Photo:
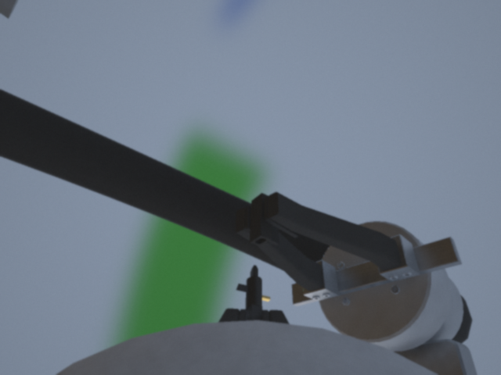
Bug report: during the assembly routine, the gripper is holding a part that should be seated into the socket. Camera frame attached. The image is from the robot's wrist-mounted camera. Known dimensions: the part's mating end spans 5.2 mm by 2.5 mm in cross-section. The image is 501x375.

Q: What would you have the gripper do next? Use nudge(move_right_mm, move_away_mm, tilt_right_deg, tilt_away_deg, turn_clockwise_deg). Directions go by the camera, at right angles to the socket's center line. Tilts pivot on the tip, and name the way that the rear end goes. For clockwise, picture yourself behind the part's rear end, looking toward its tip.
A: nudge(2.5, -3.7, -1, 8, 12)
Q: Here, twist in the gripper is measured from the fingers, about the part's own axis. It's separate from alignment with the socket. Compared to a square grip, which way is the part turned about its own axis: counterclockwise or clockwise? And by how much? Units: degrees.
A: Can't tell exactly from this view: probably between 44° clockwise and 3° clockwise. I'd look again from closer, or from another side.
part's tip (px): [254, 266]
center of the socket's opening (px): [260, 241]
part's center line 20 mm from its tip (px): [253, 308]
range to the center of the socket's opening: 17.1 cm
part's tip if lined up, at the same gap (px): [259, 263]
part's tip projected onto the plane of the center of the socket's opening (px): [255, 244]
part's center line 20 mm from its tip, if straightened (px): [252, 310]
